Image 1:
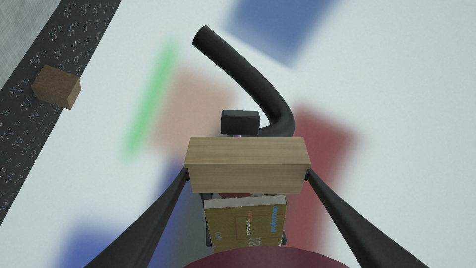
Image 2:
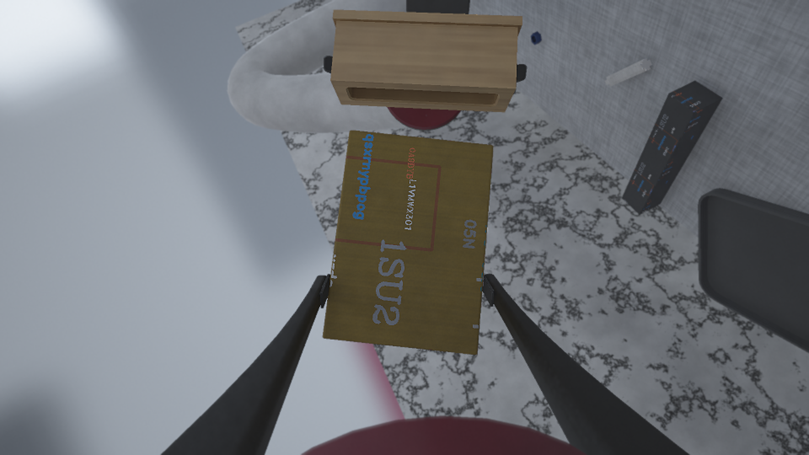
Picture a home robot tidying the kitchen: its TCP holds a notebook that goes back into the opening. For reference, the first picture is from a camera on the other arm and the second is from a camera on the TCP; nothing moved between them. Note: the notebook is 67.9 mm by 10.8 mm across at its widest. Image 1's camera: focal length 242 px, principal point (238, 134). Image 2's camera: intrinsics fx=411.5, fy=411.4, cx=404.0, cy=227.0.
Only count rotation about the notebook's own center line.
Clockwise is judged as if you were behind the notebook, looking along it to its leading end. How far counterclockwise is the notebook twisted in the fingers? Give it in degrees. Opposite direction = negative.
1
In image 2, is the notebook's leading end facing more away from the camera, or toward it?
away
